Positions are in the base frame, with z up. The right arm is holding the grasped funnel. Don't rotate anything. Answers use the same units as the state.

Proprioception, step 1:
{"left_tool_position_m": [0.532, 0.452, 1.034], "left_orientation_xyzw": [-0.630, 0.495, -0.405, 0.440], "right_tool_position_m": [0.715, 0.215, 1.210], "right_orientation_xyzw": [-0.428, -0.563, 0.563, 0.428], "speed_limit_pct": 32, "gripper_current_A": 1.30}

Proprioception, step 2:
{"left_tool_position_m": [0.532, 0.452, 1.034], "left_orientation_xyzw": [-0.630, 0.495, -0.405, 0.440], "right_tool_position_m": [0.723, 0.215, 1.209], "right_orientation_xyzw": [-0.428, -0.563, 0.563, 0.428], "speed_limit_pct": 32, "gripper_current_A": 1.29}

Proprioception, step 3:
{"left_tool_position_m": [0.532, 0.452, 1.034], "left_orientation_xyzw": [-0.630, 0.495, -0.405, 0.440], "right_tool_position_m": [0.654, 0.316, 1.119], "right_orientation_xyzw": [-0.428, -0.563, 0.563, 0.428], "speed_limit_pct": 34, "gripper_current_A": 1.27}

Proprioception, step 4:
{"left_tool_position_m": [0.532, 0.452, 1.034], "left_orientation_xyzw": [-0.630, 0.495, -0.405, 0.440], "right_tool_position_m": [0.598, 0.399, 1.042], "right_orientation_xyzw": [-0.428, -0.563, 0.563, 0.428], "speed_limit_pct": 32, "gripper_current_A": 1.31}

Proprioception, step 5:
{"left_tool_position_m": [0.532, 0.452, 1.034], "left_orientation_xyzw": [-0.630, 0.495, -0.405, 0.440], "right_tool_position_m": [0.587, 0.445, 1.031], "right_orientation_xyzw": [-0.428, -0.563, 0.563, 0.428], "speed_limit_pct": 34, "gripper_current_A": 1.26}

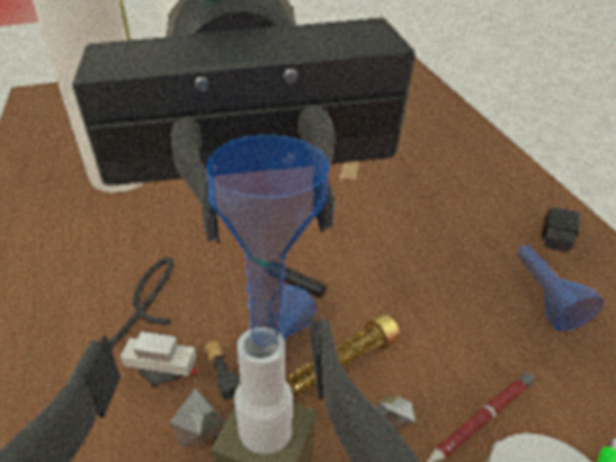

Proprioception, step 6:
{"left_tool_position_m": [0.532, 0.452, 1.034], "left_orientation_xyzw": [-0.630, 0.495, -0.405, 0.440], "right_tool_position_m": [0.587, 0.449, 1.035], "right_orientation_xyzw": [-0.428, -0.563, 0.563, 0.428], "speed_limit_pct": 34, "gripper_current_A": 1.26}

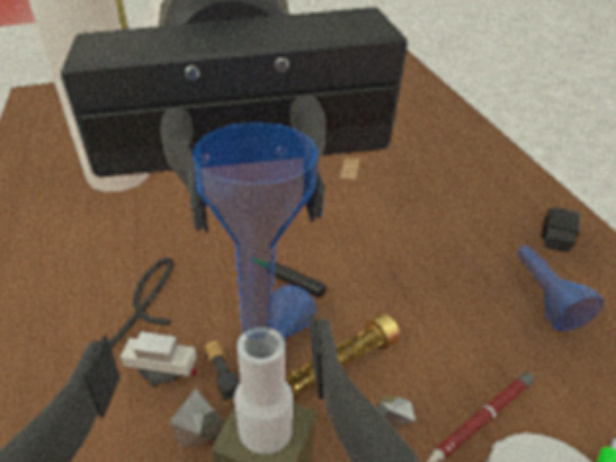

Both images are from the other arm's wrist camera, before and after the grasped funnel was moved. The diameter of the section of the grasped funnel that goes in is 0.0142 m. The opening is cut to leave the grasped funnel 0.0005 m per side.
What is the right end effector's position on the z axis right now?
1.035
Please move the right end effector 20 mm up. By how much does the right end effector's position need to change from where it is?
[0.000, 0.000, 0.020]
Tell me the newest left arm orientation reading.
[-0.630, 0.495, -0.405, 0.440]
